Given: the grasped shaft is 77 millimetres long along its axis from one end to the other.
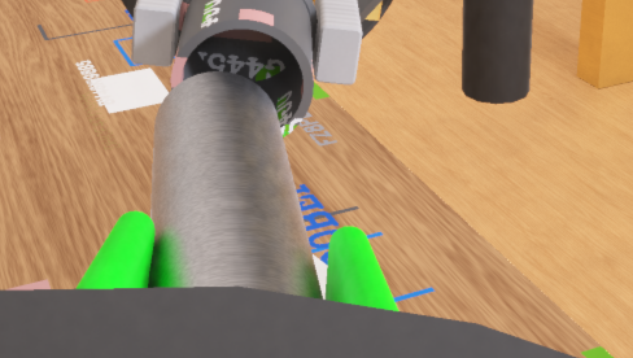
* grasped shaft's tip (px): (216, 130)
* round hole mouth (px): (242, 85)
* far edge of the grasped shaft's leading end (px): (211, 186)
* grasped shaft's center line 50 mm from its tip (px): (231, 268)
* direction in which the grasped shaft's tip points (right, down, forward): [-0.09, -0.34, 0.94]
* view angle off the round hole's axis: 25°
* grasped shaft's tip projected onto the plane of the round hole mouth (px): (220, 104)
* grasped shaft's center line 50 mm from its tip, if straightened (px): (194, 296)

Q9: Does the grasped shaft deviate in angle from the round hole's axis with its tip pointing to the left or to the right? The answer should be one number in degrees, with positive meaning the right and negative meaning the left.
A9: -5

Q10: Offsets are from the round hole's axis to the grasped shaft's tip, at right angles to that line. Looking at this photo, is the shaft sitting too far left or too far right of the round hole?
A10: It's sitting too far left.

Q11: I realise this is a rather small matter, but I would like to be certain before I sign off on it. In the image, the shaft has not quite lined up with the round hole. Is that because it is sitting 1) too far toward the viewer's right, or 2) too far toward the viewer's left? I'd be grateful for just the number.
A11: 2

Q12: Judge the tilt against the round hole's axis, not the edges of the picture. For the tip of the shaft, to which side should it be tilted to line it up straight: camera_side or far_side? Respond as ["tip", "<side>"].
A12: ["tip", "camera_side"]

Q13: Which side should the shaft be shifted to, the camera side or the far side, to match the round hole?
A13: The camera side, 4.5 mm.

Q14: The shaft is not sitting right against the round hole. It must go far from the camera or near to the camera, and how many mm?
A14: Near to the camera, by 4.5 mm.
